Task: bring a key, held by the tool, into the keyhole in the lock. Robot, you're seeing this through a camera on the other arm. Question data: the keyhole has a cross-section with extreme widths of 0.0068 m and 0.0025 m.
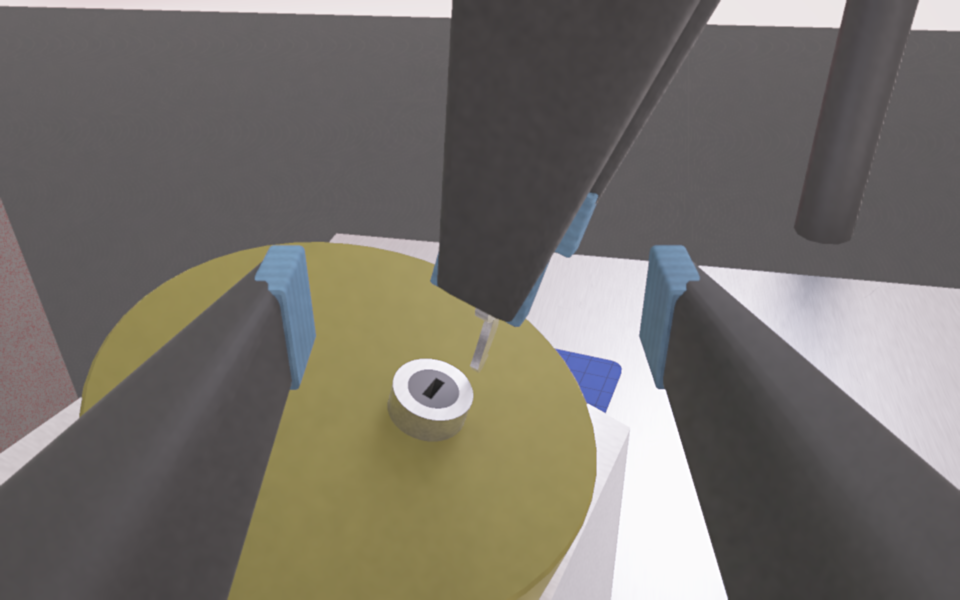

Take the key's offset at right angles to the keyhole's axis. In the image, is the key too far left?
No

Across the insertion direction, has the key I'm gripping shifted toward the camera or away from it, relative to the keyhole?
It has shifted away from the camera.

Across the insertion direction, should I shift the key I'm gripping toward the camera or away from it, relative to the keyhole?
I should shift it toward the camera.
